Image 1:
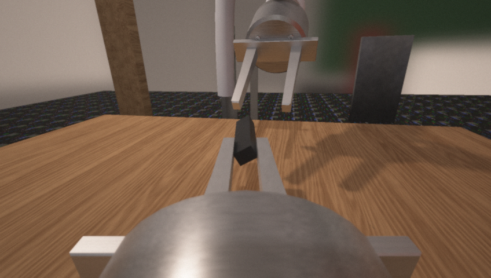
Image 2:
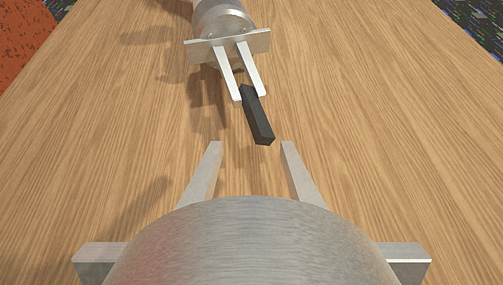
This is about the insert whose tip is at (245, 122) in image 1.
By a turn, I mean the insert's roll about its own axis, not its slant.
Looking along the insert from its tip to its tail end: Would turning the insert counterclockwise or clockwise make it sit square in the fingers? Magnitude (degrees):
Counterclockwise, 29.7 deg
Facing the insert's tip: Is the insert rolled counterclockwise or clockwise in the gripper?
Clockwise
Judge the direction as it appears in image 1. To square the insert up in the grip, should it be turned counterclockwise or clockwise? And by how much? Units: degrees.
Clockwise, 29.7 deg
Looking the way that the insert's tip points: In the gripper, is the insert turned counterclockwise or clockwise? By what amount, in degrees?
Counterclockwise, 29.7 deg
